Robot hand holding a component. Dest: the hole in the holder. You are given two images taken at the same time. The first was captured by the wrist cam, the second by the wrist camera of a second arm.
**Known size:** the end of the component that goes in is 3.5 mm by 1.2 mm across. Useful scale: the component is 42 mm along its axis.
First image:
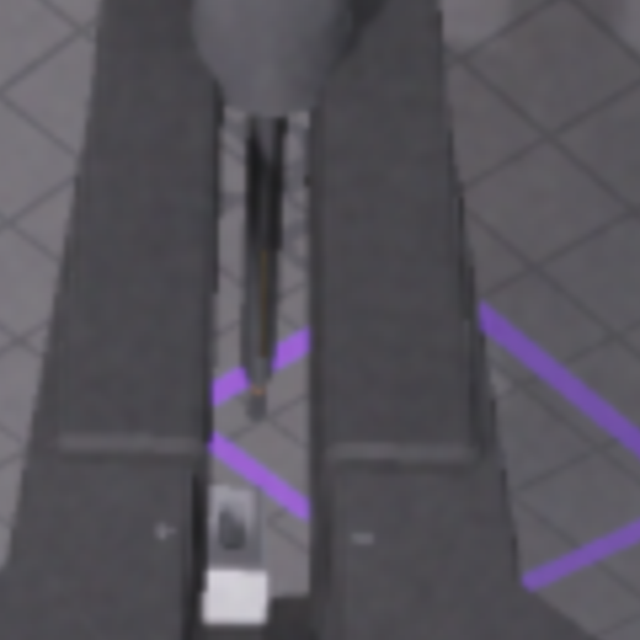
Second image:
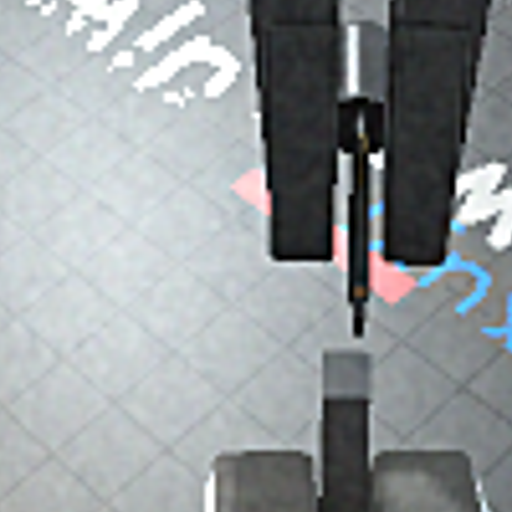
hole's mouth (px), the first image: [232, 523]
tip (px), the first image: [256, 401]
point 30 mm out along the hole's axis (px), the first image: [243, 186]
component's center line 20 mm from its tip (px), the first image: [265, 172]
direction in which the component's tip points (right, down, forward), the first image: [-0.01, 0.80, 0.60]
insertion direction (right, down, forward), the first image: [-0.01, 0.80, 0.60]
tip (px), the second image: [358, 327]
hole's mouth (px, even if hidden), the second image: [345, 369]
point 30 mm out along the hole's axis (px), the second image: [349, 145]
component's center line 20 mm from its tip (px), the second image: [360, 182]
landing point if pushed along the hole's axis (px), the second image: [357, 390]
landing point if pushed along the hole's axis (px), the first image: [253, 480]
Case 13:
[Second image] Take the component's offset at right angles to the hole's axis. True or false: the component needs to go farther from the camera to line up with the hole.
False
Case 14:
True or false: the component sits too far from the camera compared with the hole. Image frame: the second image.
True
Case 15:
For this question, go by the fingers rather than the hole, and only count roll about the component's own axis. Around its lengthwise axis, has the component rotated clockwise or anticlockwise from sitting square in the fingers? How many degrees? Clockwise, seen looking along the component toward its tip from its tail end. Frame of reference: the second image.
Hard to tell from this view: probably between 6 deg clockwise and 23 deg anticlockwise. I'd look again from closer, or from another side.
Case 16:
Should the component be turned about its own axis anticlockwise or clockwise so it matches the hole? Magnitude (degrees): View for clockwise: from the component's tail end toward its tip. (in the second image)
Unclear from this view: probably between 20 deg clockwise and 8 deg anticlockwise. I'd look again from closer, or from another side.
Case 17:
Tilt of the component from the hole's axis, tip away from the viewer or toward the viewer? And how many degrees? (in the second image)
0 deg
